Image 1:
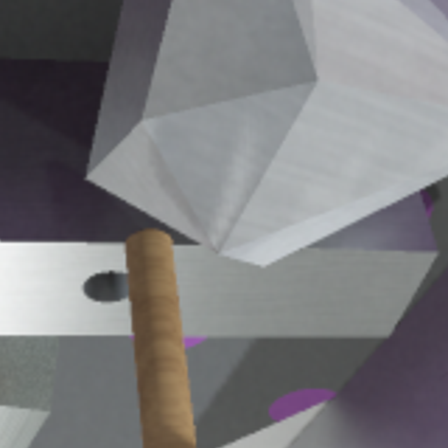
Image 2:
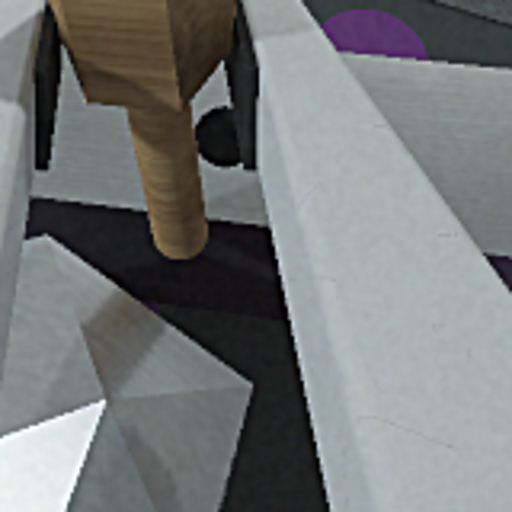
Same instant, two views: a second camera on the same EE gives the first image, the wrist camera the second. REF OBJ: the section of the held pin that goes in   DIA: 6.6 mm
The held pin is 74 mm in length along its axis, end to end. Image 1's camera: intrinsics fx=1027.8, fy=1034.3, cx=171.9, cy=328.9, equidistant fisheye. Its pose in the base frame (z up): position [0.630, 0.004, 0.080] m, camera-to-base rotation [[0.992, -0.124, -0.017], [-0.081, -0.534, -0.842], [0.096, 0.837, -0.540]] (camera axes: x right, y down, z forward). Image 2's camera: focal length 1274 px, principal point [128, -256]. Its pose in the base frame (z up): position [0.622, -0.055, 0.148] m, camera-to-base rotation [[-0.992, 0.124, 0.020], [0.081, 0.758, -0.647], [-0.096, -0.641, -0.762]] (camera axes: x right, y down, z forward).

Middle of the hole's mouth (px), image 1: [109, 287]
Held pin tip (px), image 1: [147, 239]
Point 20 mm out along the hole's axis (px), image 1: [118, 404]
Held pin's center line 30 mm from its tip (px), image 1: [168, 434]
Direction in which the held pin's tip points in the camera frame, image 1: [-0.10, -0.86, 0.51]
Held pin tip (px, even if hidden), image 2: [181, 234]
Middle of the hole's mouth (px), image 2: [225, 136]
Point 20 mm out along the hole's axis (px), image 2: [219, 66]
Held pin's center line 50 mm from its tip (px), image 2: [144, 26]
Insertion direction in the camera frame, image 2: [0.10, 0.64, 0.76]
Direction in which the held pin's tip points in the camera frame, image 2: [0.10, 0.67, 0.74]
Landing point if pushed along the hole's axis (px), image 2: [181, 238]
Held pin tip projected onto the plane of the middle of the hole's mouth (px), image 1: [147, 231]
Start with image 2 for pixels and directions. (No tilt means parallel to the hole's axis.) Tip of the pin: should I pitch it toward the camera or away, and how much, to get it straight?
Away, 2°
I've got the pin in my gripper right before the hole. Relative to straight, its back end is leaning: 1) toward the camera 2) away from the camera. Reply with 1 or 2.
2
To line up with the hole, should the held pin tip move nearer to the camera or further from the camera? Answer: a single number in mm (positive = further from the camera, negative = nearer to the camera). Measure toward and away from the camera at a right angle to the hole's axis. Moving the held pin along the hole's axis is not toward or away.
12
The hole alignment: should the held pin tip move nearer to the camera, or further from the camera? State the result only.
Further
